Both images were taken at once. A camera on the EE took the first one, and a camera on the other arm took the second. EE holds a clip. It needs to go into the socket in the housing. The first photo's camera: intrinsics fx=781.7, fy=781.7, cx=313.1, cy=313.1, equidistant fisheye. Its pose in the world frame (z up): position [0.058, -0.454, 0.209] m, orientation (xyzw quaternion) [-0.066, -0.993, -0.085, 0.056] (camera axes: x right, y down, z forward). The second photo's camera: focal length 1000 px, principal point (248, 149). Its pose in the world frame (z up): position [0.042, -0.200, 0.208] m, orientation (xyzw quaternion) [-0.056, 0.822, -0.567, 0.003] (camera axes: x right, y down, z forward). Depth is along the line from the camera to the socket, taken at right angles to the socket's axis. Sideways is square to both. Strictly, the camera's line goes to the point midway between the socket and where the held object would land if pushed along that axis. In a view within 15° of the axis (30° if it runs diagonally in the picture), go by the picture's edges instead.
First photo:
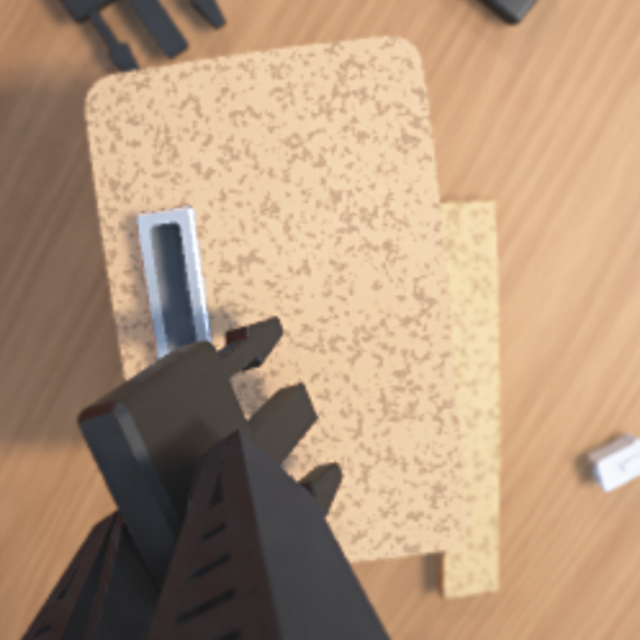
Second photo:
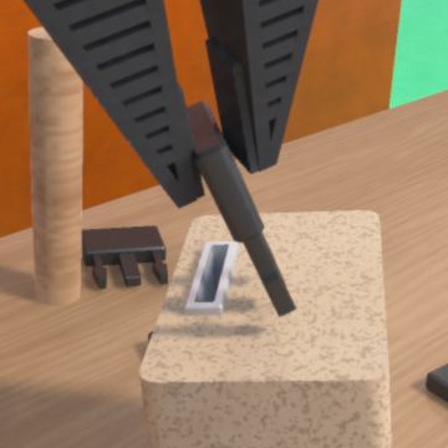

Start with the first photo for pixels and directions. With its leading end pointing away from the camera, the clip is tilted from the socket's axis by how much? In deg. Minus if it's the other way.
-13
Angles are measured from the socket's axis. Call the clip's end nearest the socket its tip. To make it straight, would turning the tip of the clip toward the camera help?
No
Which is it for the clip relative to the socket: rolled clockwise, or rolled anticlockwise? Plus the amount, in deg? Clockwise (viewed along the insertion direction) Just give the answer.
15° anticlockwise
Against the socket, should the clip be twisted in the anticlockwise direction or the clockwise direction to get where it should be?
clockwise
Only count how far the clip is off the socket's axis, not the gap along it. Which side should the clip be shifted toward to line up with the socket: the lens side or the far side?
the lens side
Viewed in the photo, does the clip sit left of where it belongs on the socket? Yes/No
No
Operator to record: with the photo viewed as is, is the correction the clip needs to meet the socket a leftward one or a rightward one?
Leftward
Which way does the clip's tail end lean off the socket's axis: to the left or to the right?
Left
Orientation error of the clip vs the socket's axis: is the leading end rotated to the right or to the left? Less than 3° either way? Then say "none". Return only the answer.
Right
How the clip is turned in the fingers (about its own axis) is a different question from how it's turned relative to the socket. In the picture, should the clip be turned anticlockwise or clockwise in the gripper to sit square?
anticlockwise
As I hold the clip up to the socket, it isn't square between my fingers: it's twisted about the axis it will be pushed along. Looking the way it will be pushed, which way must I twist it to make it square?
Counterclockwise
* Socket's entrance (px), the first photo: (178, 323)
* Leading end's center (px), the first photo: (299, 402)
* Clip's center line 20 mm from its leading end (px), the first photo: (251, 456)
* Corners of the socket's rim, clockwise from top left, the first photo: (148, 225), (179, 221), (209, 417), (179, 420)
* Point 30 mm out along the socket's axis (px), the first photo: (136, 368)
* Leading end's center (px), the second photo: (276, 285)
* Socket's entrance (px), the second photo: (212, 271)
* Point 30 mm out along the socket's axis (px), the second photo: (202, 165)
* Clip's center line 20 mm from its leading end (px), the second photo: (244, 218)
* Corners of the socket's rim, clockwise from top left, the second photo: (211, 244), (229, 244), (214, 302), (193, 302)
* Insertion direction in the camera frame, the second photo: [0.08, 0.94, 0.34]
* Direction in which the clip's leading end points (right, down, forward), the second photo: [0.40, 0.85, 0.35]
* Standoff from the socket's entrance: 3.2 mm
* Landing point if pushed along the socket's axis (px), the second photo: (277, 297)
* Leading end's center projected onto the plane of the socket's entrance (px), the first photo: (300, 397)
